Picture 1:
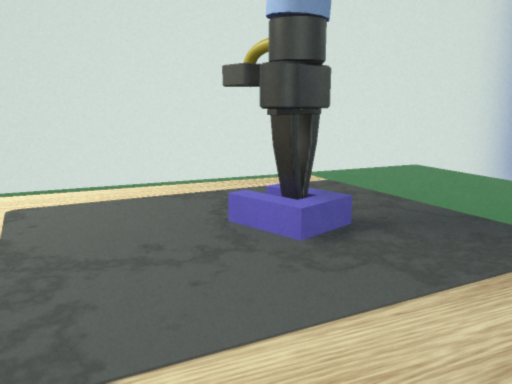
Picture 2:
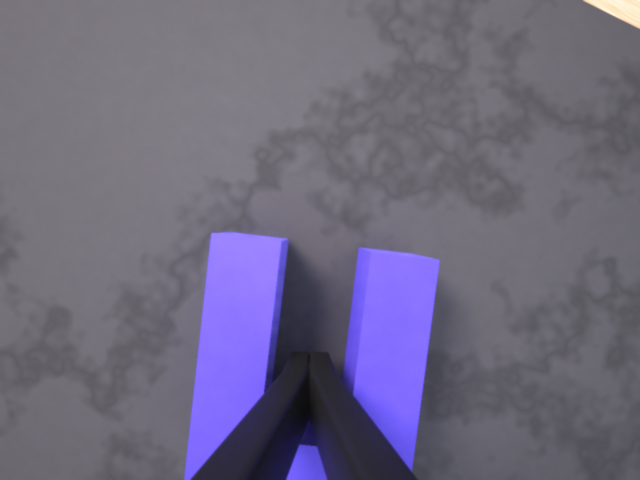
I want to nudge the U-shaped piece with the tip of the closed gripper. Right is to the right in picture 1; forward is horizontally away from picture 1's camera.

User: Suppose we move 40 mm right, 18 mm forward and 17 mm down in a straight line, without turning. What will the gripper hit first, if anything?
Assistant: The U-shaped piece
